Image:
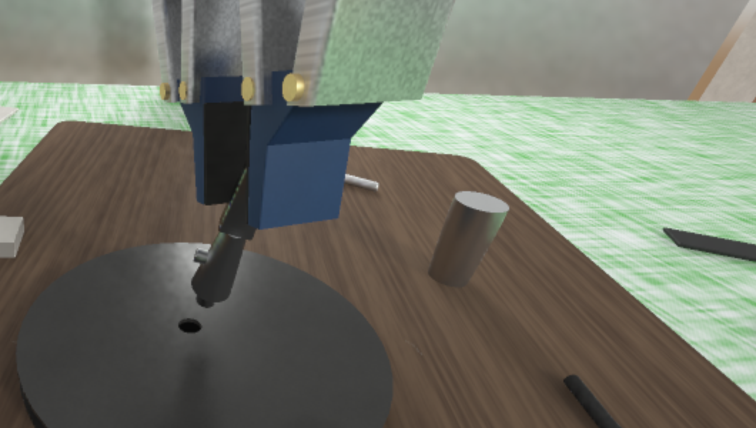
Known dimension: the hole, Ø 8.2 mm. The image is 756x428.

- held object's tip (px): (205, 299)
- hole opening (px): (189, 325)
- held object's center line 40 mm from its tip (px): (242, 214)
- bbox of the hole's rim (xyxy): [178, 318, 201, 333]
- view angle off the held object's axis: 41 degrees
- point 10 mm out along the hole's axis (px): (192, 302)
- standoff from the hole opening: 9 mm
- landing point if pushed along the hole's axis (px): (202, 321)
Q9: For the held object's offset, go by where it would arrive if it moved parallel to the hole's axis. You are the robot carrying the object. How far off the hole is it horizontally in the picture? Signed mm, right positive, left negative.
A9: +4 mm
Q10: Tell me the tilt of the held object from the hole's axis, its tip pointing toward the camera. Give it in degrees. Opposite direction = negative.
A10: -15
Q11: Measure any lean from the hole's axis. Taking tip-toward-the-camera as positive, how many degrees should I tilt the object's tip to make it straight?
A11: 15 degrees
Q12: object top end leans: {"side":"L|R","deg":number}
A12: {"side":"R","deg":10}
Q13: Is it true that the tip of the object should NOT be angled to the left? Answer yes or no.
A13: yes
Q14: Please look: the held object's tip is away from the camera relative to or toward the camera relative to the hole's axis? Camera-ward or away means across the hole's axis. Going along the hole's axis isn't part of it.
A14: away
